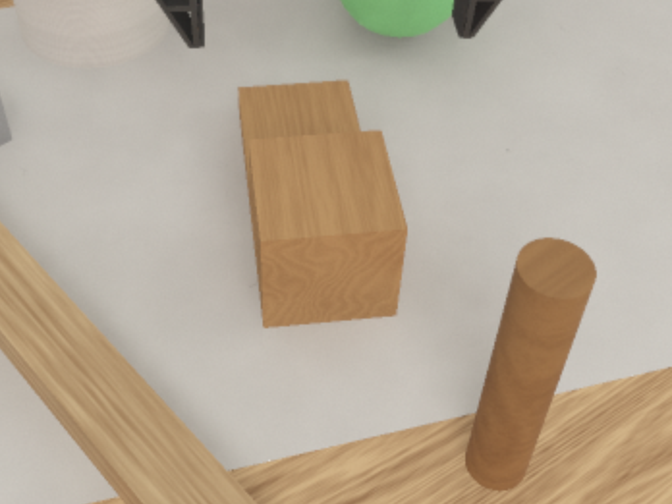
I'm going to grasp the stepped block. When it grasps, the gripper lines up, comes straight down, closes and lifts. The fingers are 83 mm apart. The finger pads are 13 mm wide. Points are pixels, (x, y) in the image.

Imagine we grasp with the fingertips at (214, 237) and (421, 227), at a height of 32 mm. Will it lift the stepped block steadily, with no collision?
Yes.
